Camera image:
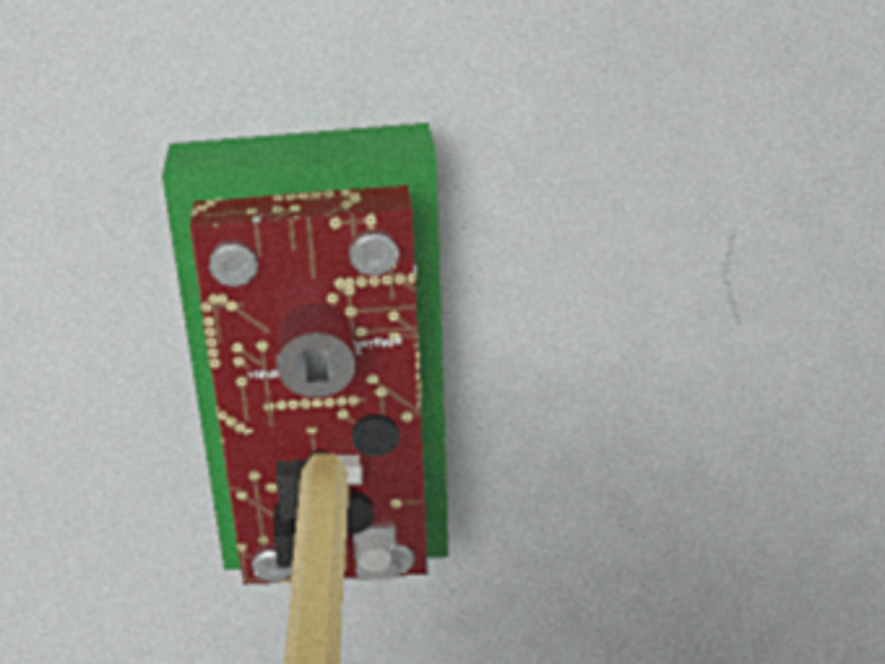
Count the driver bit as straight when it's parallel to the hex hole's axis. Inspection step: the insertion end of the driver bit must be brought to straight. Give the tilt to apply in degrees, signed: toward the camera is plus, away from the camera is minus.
3°
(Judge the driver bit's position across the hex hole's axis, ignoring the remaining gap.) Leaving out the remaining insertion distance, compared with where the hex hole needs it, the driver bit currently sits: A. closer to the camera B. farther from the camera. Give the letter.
B
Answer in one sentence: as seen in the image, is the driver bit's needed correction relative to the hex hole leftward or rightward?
Its needed correction is leftward.
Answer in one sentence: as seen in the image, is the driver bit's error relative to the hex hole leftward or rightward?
Its error is rightward.
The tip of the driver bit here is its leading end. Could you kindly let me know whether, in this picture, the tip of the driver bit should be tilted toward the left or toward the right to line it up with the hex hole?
The tip should be tilted toward the left.
